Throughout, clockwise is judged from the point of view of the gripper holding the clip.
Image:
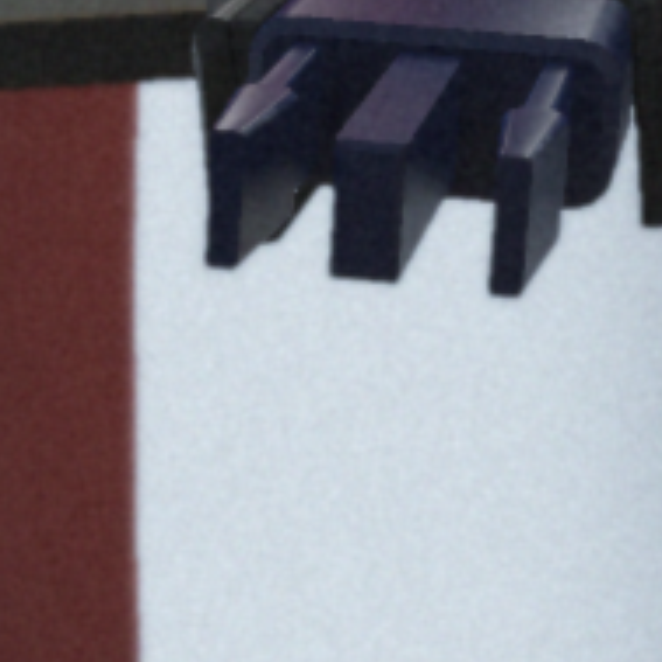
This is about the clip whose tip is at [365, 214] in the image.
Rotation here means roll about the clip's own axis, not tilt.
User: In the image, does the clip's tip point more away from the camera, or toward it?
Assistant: toward
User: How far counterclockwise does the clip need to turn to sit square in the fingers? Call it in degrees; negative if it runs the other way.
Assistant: -8
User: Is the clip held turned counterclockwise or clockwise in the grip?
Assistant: counterclockwise
